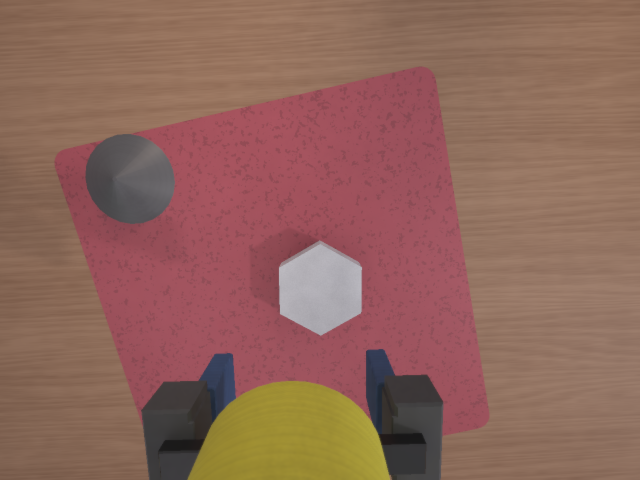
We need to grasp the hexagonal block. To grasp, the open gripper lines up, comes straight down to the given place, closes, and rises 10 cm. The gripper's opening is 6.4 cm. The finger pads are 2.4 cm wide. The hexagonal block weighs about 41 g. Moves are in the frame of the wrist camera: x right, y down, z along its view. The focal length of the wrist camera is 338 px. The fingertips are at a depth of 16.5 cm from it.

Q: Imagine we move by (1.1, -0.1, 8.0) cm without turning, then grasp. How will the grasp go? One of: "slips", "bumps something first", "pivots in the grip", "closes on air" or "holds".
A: slips

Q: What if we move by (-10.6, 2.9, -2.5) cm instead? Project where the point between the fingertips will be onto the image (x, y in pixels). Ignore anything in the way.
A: (40, 470)

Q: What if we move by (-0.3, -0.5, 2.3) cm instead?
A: (297, 351)
